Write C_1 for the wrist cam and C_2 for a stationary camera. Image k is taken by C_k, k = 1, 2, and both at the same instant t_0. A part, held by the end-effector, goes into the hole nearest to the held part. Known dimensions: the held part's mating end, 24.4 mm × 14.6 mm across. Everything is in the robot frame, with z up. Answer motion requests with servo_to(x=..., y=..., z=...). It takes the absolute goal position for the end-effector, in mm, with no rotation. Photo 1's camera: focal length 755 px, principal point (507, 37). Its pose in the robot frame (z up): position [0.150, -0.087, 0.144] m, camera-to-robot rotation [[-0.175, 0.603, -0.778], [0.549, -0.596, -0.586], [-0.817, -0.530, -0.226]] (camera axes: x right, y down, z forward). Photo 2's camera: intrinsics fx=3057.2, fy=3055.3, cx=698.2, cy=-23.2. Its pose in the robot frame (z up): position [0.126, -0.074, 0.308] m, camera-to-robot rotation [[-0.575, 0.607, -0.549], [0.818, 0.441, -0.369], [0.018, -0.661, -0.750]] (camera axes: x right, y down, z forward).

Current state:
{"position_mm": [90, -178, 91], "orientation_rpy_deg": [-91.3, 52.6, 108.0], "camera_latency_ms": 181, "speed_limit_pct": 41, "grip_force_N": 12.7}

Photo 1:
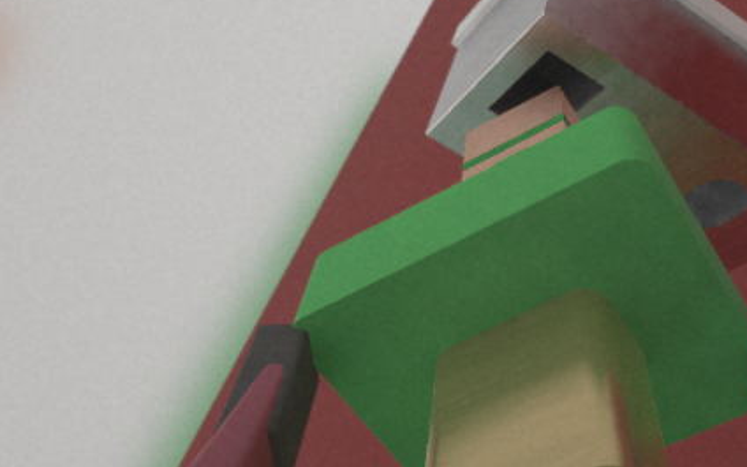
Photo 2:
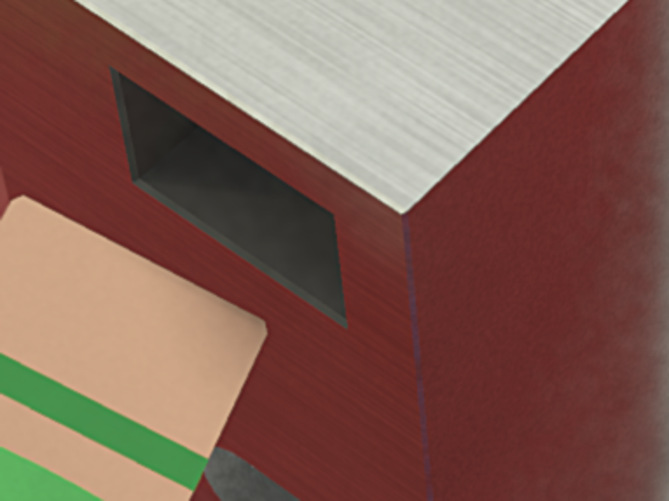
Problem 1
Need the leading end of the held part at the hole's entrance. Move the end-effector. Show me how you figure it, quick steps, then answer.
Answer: Now at [90, -178, 91]
Move by [-15, -1, -3]
x: 90 - 15 = 75
y: -178 - 1 = -179
z: 91 - 3 = 88
Answer: servo_to(x=75, y=-179, z=88)
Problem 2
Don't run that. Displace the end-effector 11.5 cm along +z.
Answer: servo_to(x=90, y=-178, z=206)
